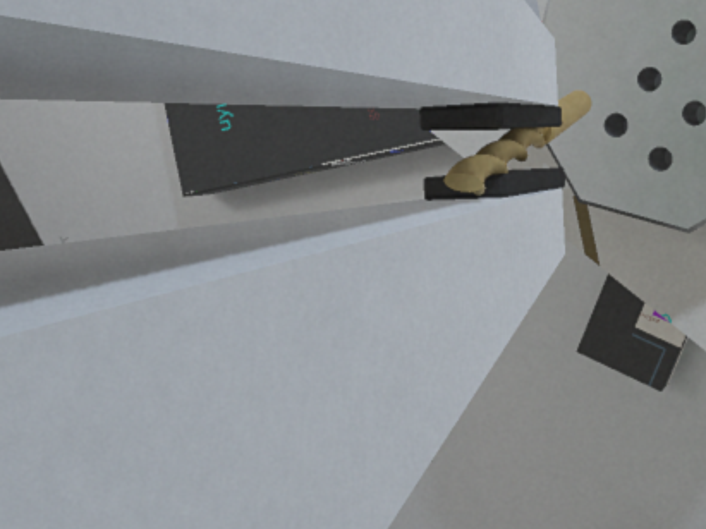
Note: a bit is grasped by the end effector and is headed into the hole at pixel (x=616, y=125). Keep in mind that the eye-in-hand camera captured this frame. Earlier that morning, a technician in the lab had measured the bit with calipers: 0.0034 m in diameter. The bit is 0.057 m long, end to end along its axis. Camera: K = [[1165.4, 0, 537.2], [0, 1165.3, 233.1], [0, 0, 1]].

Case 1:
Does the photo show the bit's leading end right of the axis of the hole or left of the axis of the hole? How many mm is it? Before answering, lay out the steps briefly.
Leading end at [579, 103], hole at [616, 125]
Gap along the axis ≈ 39.0 mm
Pushed straight in, it lands at [641, 108]
Its miss has a component of 25.4 px right
Scale that way ≈ 6.05 px/mm
Offset = 25.4 / 6.05 = 4.2 mm
Final answer: Right, 4.2 mm

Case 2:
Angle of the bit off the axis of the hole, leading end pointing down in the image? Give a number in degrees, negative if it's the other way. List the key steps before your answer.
Leading end at [579, 103]
50 mm back along its center line: [484, 168]
If it were straight, that would be at [433, 90]
The difference has a component of 78.2 px down in the image
At about 11.34 px/mm, that's 78.2 / 11.34 = 6.9 mm
Its tail end leans asin(6.9 / 50) = 8° that way, so its leading end points up in the image
Final answer: -8

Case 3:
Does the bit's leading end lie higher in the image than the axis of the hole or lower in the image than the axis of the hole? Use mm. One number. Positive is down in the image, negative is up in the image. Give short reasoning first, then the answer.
Leading end at [579, 103], hole at [616, 125]
Gap along the axis ≈ 39.0 mm
Pushed straight in, it lands at [641, 108]
Its miss has a component of 16.6 px up in the image
Scale that way ≈ 6.2 px/mm
Offset = 16.6 / 6.2 = 2.7 mm
Final answer: -2.7

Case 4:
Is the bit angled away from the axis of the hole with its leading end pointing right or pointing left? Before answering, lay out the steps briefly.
Leading end at [579, 103]
50 mm back along its center line: [484, 168]
If it were straight, that would be at [433, 90]
The difference has a component of 47.5 px right
At about 10.58 px/mm, that's 47.5 / 10.58 = 4.5 mm
Its tail end leans asin(4.5 / 50) = 5° that way, so its leading end points left
Final answer: Left

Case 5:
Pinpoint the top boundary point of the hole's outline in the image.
[616, 112]

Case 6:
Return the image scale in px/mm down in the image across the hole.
6.2

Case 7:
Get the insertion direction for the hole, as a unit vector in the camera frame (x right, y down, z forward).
[0.29, -0.08, 0.95]

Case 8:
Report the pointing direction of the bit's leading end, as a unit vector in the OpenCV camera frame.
[0.20, -0.22, 0.95]
